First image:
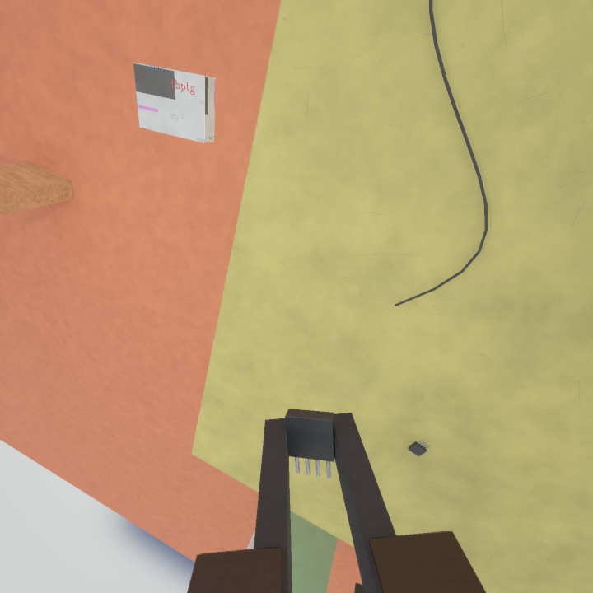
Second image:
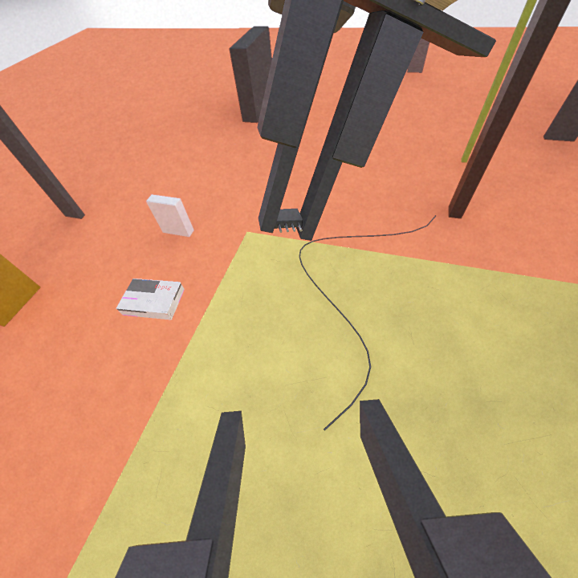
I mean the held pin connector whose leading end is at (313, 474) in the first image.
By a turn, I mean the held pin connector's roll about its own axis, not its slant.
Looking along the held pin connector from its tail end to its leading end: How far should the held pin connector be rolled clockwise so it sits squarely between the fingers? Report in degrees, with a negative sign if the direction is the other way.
-16
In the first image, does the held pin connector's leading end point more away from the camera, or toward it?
away
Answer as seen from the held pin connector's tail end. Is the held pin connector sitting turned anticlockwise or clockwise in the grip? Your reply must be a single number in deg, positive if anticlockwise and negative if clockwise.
-16
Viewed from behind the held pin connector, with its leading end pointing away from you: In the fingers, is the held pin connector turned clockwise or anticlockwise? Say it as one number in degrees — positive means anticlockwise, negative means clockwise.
-16
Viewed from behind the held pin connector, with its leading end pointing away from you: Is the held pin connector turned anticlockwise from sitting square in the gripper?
no
